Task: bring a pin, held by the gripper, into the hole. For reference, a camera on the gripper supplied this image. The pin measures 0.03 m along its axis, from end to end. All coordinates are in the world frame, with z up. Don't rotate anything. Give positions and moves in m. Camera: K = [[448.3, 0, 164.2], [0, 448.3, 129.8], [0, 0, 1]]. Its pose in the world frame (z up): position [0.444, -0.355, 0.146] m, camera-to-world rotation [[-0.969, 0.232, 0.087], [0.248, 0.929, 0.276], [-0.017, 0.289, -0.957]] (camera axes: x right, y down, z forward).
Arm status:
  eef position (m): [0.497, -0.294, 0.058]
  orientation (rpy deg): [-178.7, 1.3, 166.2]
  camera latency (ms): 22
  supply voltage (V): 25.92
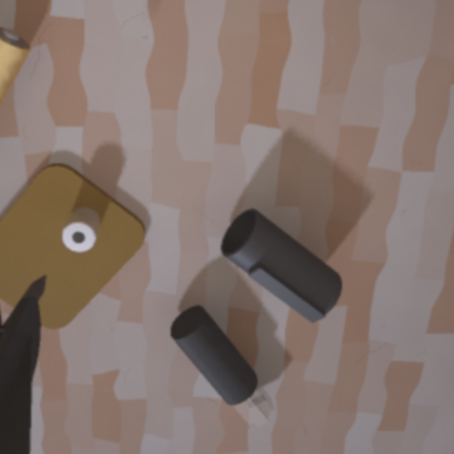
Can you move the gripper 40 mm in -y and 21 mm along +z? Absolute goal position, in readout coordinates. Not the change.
[0.497, -0.334, 0.079]
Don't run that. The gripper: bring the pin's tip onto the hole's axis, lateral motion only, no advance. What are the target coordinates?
[0.494, -0.290, 0.058]
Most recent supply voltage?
25.92 V
